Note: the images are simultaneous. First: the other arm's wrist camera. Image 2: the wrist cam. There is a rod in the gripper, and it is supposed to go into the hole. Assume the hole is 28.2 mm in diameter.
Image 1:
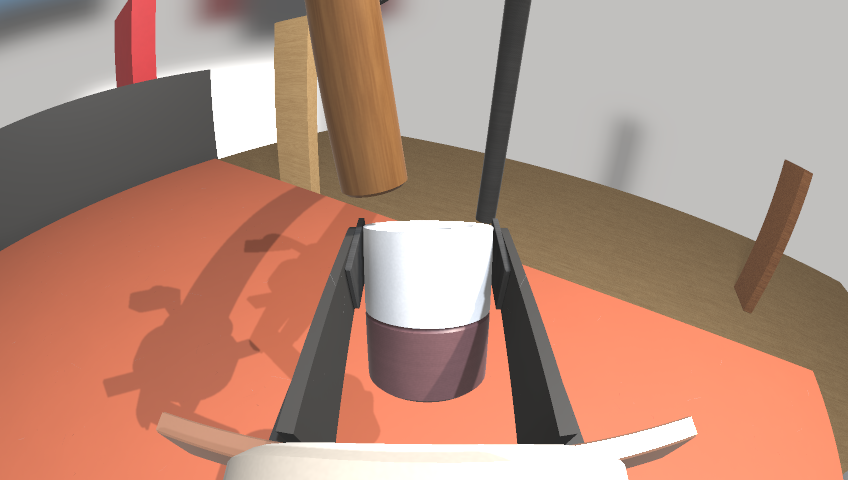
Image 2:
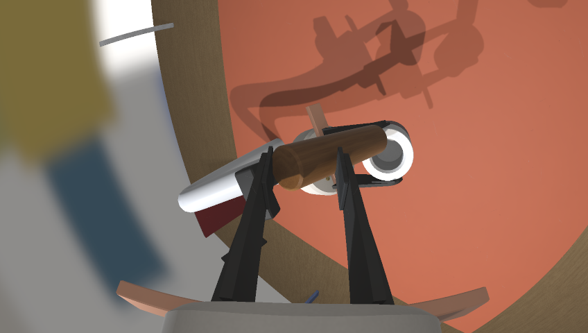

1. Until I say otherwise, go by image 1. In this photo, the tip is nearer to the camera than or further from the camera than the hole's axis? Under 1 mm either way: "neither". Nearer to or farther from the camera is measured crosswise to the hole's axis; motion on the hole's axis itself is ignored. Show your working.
Image 1: tip at [374, 186], hole at [428, 224]
Image 2: tip at [374, 139], hole at [387, 155]
Let g be the gap along the axis, d the offset away from image 1's camera, and s the offset to the right in image 1
s ≈ -18.6 mm
In image 1 it looks 13.1 mm out along the axis: 1.0 g + 0.08 d + 0.01 s = 13.1
In image 2 it looks -11.8 mm across the axis (right is positive): 0.86 d + 0.5 s = -11.8
Solving: g = 13.5 mm, d = -2.9 mm
So: Nearer
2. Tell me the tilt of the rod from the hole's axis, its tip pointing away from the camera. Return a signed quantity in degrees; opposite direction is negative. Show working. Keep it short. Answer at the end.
If it were straight, the rod would be seen about 92° from end-on
It's seen about 73° from end-on
Its tail end leans 92 - 73 = 19° nearer to the camera, so its tip points further from the camera
So: 19
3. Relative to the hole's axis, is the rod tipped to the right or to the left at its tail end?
Left
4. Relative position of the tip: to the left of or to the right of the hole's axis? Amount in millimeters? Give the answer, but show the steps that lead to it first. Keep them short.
Tip at [374, 186], hole at [428, 224]
Gap along the axis ≈ 13.5 mm
Pushed straight in, it lands at [375, 225]
Its miss has a component of 53.4 px to the left
Scale that way ≈ 2.87 px/mm
Offset = 53.4 / 2.87 = 18.6 mm
So: Left, 18.6 mm
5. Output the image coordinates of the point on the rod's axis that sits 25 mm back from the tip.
[361, 114]
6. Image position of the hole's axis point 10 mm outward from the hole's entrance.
[428, 196]
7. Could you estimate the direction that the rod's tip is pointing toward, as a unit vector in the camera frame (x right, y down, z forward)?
[0.14, 0.88, 0.46]
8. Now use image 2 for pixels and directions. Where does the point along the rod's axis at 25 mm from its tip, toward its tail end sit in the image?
[358, 144]
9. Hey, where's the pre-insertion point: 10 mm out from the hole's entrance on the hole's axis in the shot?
[386, 158]
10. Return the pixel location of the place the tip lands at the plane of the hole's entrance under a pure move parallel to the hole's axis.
[376, 136]
